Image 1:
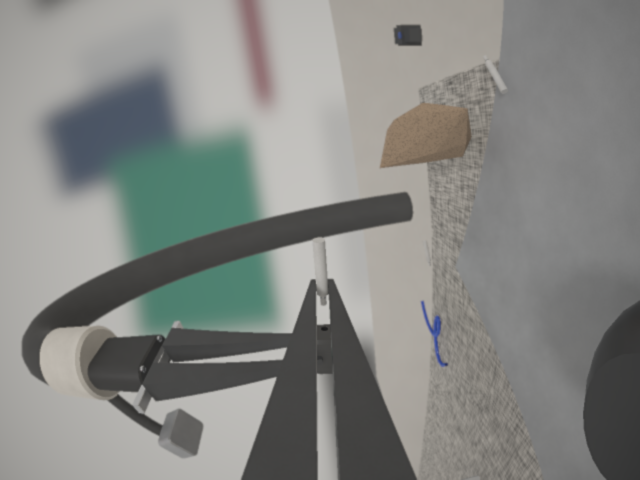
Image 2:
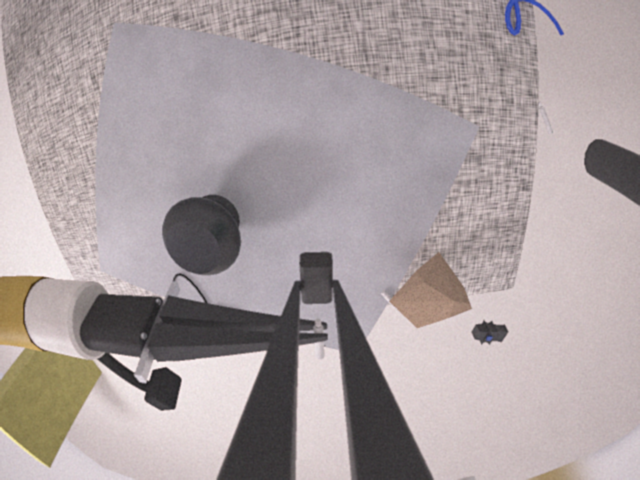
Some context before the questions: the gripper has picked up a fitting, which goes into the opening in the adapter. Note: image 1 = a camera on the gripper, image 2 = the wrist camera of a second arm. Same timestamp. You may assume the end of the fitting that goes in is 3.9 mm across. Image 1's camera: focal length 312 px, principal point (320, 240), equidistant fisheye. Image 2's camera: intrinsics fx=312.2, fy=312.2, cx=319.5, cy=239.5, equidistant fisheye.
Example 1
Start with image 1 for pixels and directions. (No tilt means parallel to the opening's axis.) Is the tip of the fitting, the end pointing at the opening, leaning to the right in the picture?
Yes
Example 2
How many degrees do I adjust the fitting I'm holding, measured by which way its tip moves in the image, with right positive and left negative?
-2°
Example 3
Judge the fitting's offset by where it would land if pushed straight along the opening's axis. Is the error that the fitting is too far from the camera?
No
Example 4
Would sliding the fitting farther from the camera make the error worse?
No
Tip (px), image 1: (323, 304)
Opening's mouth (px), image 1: (324, 328)
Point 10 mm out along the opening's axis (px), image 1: (324, 316)
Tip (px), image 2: (318, 320)
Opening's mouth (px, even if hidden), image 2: (321, 297)
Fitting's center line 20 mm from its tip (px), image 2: (319, 338)
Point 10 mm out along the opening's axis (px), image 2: (322, 308)
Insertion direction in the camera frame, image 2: [-0.01, -0.82, -0.57]
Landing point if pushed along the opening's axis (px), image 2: (317, 297)
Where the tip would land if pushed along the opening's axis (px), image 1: (324, 331)
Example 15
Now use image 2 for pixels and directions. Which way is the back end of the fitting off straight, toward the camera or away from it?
Toward the camera, by 2°.
